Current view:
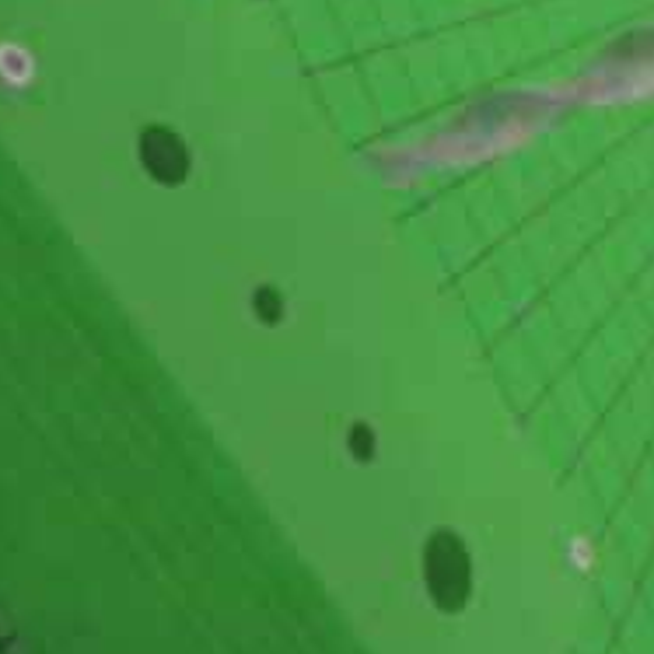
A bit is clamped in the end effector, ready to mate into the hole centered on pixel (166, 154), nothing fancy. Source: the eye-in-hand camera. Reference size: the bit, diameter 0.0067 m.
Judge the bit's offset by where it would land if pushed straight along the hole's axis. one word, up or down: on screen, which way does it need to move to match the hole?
up

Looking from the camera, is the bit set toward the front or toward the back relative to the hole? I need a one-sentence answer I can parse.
It is set toward the front.

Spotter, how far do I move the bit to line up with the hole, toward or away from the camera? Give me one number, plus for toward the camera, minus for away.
-5.5 mm
